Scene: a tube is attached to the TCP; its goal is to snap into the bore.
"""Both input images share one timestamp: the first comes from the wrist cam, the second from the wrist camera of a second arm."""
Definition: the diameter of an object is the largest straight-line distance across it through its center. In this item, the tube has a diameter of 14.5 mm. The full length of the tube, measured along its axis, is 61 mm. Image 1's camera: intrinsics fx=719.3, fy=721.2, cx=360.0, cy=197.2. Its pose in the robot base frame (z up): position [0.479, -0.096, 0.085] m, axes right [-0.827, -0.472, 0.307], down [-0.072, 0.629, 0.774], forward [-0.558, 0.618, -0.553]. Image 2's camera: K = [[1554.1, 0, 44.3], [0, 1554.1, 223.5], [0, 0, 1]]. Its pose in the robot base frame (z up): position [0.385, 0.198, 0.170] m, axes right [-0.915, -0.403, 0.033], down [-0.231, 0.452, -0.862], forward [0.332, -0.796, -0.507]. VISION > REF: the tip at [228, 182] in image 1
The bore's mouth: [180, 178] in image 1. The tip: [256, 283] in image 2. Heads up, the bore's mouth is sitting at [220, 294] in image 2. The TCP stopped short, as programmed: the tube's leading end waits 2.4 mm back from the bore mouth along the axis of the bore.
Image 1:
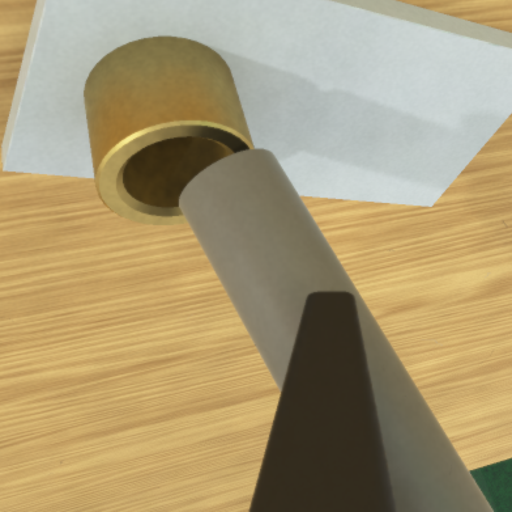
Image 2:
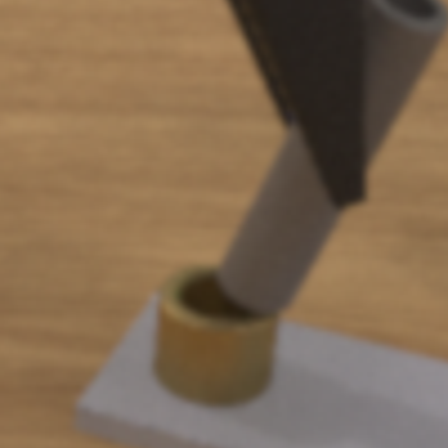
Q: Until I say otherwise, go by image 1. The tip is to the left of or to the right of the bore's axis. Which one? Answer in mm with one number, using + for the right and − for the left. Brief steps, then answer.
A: Tip at [228, 182], bore at [180, 178]
Gap along the axis ≈ 2.4 mm
Pushed straight in, it lands at [224, 169]
Its miss has a component of 45.8 px to the right
Scale that way ≈ 7.49 px/mm
Offset = 45.8 / 7.49 = 6.1 mm
Answer: 6.1
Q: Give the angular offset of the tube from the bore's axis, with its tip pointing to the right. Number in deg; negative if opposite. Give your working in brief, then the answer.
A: Tip at [228, 182]
30 mm back along its center line: [341, 376]
If it were straight, that would be at [283, 386]
The difference has a component of 62.7 px to the right
At about 8.58 px/mm, that's 62.7 / 8.58 = 7.3 mm
Its tail end leans asin(7.3 / 30) = 14° that way, so its tip points to the left
Answer: -14
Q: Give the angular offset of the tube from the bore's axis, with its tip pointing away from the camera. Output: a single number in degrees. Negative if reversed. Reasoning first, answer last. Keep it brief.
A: If it were straight, the tube would be seen about 52° from end-on
It's seen about 65° from end-on
Its tail end leans 65 - 52 = 13° further from the camera, so its tip points nearer to the camera
Answer: -13
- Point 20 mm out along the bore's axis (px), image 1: [208, 305]
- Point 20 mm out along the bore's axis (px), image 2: [231, 195]
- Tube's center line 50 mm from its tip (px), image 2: [377, 58]
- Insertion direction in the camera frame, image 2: [-0.03, 0.86, 0.51]
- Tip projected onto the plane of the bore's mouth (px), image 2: [254, 294]
